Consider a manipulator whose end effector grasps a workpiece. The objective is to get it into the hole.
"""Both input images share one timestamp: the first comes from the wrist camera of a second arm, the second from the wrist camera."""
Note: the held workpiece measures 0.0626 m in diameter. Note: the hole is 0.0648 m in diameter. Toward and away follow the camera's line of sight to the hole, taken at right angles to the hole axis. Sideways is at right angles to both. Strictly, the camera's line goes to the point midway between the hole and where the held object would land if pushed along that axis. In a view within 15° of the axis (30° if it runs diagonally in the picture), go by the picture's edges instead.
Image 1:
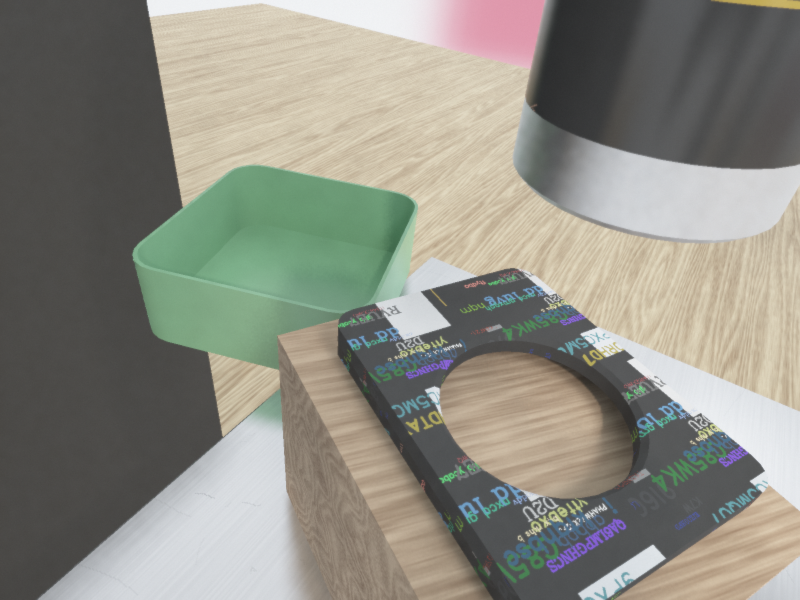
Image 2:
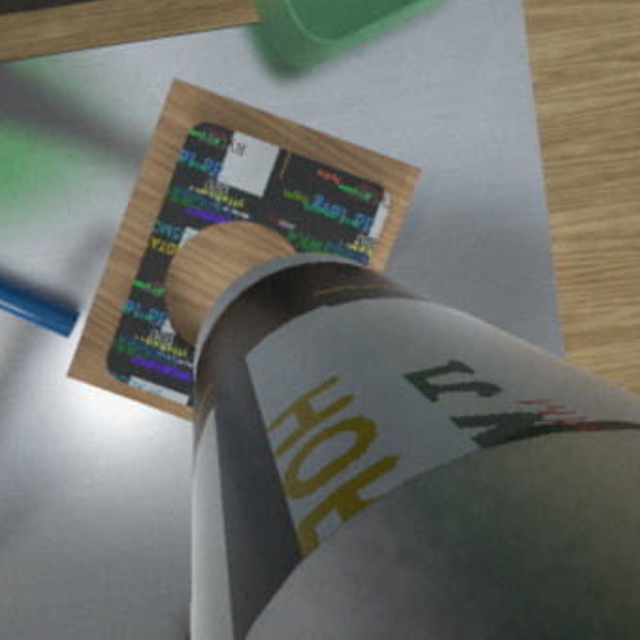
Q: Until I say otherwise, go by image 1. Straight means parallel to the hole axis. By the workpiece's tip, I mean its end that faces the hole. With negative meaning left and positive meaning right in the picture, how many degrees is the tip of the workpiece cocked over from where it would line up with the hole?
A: 1.9°

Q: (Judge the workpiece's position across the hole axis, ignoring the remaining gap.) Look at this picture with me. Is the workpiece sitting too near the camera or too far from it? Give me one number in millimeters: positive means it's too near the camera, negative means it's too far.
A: -11.4 mm

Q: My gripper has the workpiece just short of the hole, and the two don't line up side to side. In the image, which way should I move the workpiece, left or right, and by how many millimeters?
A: Left, 1.6 mm

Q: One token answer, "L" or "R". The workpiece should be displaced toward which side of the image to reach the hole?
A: L

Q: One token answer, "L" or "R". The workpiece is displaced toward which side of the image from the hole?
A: R
